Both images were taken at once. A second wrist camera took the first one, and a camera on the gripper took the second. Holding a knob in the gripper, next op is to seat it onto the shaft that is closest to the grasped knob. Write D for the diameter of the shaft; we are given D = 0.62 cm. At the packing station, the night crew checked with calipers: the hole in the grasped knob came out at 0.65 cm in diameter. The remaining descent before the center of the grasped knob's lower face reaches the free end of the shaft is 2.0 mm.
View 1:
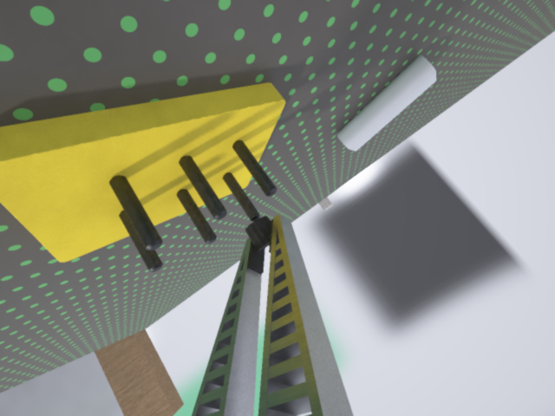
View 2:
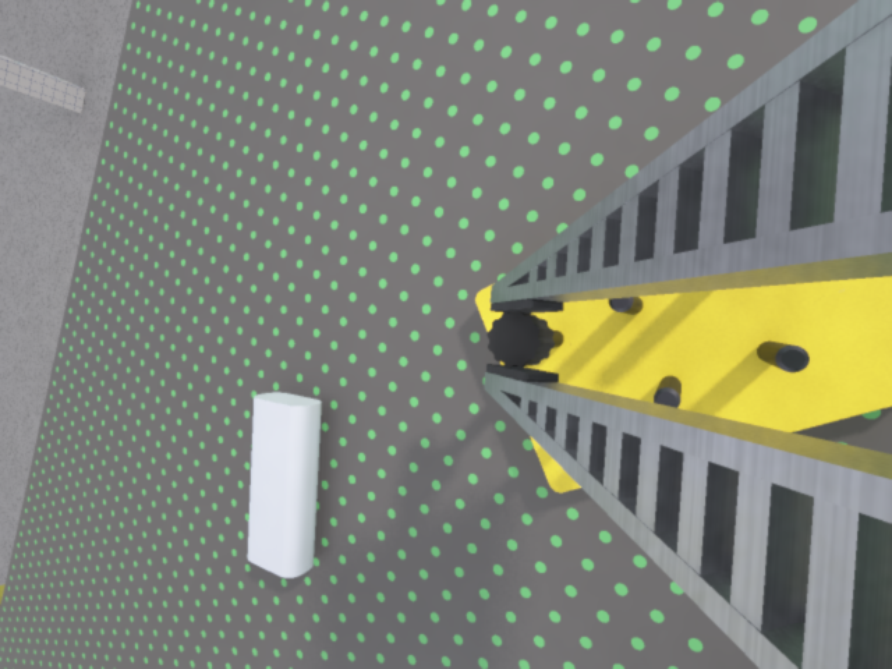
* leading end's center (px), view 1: (256, 223)
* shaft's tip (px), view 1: (256, 219)
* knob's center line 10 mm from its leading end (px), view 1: (265, 238)
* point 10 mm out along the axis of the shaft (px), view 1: (266, 233)
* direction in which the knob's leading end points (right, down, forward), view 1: [-0.53, -0.83, 0.18]
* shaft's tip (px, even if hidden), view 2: (526, 341)
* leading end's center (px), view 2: (529, 340)
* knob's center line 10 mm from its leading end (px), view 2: (517, 339)
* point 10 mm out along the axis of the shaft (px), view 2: (514, 342)
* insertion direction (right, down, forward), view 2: [0.46, -0.02, 0.89]
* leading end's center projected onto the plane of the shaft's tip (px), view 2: (531, 340)
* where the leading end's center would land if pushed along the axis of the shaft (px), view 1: (254, 220)
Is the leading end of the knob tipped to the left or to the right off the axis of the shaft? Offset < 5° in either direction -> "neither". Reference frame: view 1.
neither
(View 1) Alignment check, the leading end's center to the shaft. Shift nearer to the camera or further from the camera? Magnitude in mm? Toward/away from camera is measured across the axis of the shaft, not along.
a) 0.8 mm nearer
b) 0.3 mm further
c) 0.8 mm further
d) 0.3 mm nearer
c
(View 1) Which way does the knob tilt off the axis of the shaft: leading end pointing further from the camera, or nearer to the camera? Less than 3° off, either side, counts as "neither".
neither
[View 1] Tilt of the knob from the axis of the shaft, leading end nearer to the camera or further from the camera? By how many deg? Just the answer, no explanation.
2° nearer
